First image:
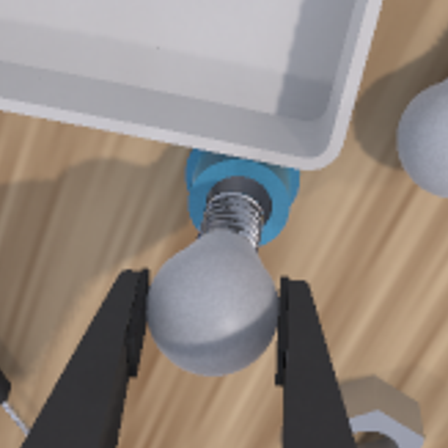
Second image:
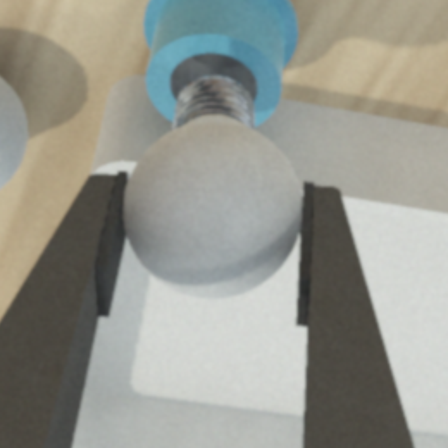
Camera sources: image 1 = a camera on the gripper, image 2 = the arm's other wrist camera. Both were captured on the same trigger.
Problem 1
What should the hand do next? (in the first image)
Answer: Tilt the held bulb's tail end 3.6 degrees right and 12.5 degrees towards the camera, pivoting on its leading end. Shift the held bulb 0.0005 m right. Then push it straight in.

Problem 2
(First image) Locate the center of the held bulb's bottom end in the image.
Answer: (234, 213)

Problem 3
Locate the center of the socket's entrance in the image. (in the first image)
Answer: (238, 206)

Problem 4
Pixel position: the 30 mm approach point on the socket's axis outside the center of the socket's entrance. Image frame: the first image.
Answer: (228, 287)

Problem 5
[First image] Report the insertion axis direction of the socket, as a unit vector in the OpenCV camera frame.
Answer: [-0.03, -0.50, 0.86]

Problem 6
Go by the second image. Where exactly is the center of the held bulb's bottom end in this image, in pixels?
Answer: (214, 108)

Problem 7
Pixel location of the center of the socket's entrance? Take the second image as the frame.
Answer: (213, 86)

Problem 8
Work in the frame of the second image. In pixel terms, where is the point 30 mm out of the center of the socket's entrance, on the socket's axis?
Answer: (194, 235)

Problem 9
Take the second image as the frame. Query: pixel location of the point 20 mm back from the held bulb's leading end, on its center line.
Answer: (214, 183)

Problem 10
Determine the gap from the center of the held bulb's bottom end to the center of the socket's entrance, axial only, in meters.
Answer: 0.0042 m

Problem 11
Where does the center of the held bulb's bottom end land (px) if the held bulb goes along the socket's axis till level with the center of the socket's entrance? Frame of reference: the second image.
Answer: (217, 89)

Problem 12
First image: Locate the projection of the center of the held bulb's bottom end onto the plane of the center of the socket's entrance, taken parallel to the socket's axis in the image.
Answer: (236, 203)
